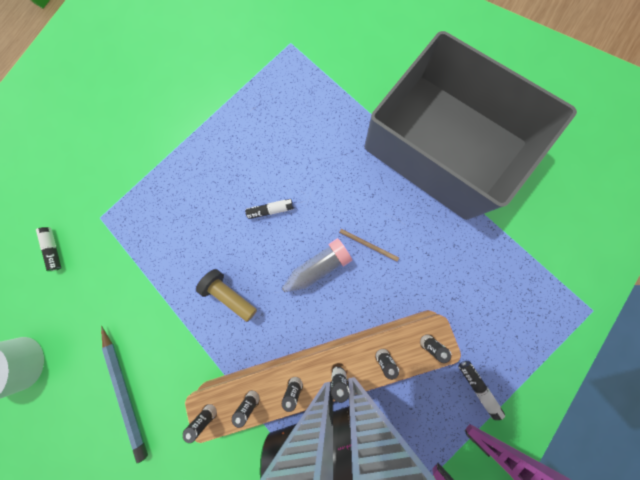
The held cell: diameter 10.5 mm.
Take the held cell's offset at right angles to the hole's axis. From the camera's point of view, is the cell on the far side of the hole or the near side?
The near side

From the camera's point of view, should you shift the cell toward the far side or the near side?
The far side

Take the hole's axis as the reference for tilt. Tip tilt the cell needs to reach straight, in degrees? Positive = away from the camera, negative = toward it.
-10°
